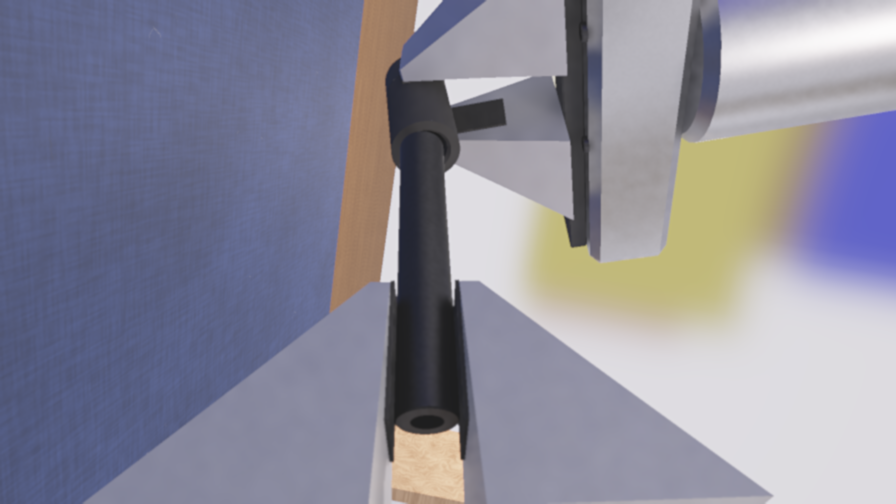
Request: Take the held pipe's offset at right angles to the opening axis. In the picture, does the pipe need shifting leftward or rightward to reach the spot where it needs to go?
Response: It needs shifting rightward.
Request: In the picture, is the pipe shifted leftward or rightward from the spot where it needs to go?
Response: It's shifted leftward.
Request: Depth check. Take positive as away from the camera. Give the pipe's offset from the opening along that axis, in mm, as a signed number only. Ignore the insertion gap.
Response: -6
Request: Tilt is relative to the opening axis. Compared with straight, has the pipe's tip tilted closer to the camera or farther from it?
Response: Closer to the camera.
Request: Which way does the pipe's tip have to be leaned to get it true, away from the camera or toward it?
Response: Away
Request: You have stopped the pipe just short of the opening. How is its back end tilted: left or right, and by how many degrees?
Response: Left, 4.8°
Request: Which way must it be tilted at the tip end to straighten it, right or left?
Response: left
